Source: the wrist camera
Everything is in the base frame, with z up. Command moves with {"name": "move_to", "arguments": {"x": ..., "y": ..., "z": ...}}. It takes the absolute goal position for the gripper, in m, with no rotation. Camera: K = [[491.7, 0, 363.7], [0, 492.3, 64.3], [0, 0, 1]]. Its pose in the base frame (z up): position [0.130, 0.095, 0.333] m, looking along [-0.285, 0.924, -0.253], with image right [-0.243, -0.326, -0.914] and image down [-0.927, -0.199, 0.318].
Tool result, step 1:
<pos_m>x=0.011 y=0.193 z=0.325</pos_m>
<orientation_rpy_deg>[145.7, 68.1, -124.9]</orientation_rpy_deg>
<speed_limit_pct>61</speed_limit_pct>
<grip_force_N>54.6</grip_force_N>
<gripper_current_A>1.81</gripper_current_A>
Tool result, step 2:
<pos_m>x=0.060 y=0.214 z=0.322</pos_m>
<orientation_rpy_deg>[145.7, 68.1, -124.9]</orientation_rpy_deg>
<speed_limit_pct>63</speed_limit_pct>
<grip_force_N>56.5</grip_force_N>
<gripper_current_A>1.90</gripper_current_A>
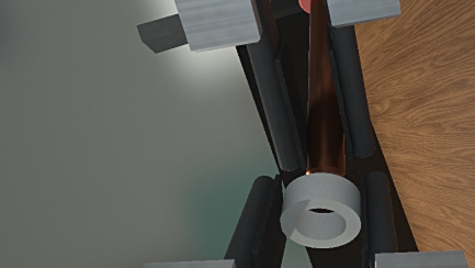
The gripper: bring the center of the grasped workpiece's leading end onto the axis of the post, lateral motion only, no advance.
{"name": "move_to", "arguments": {"x": 0.059, "y": 0.215, "z": 0.321}}

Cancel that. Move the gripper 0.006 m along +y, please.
{"name": "move_to", "arguments": {"x": 0.060, "y": 0.220, "z": 0.322}}

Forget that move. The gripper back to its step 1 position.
{"name": "move_to", "arguments": {"x": 0.011, "y": 0.193, "z": 0.325}}
